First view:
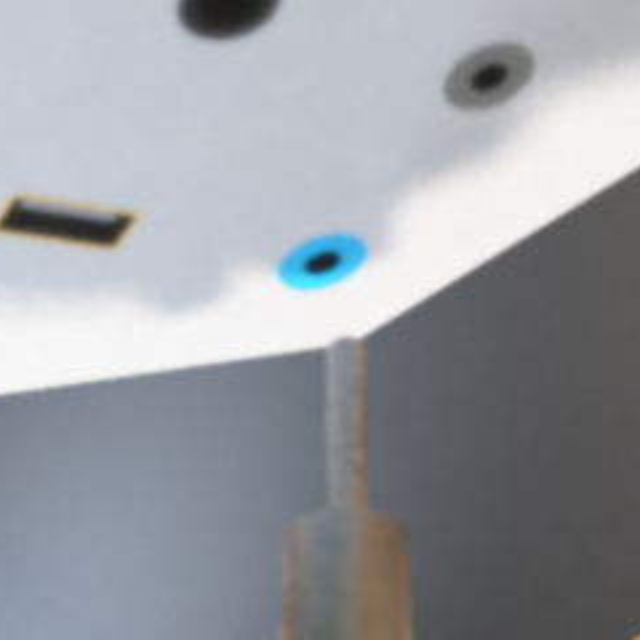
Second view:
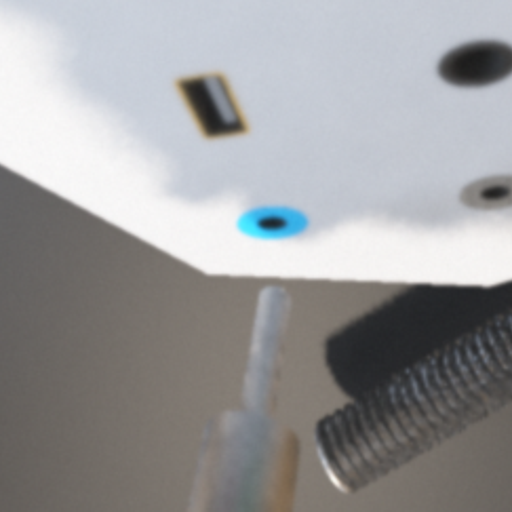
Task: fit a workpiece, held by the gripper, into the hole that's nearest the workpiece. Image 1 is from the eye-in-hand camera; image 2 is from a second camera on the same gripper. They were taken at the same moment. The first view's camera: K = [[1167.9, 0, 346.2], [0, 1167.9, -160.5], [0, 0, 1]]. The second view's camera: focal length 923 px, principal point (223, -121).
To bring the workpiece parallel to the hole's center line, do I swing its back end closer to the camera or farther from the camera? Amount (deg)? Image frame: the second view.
11° farther

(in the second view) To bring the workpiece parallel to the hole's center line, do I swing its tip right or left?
Left

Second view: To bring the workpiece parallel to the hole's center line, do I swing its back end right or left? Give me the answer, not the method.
Right
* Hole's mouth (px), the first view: (322, 263)
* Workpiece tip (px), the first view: (346, 342)
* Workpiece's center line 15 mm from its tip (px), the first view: (346, 499)
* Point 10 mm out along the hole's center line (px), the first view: (347, 348)
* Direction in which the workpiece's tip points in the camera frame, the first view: [0.00, -0.62, 0.79]
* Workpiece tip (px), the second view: (276, 292)
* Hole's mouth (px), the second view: (272, 223)
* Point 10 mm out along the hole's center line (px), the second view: (276, 297)
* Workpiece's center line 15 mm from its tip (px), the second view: (257, 410)
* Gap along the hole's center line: 9.3 mm
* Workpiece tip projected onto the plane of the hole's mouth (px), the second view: (272, 223)
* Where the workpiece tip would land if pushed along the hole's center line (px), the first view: (323, 263)
